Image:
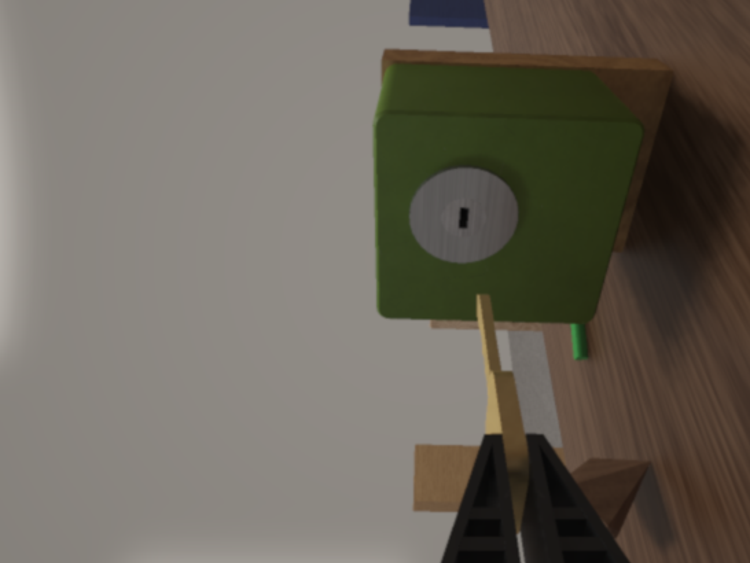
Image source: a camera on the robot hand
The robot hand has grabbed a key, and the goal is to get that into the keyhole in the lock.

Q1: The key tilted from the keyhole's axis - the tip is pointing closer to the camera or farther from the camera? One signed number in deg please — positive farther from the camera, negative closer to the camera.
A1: 0
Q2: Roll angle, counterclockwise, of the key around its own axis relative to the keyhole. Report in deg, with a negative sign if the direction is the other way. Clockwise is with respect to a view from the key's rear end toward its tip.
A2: 2
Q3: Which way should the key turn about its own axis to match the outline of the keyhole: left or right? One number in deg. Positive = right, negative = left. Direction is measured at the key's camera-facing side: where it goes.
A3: 2
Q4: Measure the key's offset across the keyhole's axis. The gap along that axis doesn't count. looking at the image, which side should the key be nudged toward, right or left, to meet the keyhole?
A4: left
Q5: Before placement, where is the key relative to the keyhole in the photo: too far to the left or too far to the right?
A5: It's too far to the right.
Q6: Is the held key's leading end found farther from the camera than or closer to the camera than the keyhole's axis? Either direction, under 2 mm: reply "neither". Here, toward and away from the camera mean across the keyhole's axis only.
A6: Closer
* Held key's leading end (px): (482, 298)
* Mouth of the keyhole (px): (463, 218)
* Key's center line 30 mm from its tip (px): (498, 413)
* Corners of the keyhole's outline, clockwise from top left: (460, 207), (469, 207), (467, 228), (458, 228)
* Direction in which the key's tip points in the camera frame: [0.00, -0.56, 0.83]
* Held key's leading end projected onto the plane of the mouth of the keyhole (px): (470, 209)
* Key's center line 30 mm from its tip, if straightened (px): (498, 412)
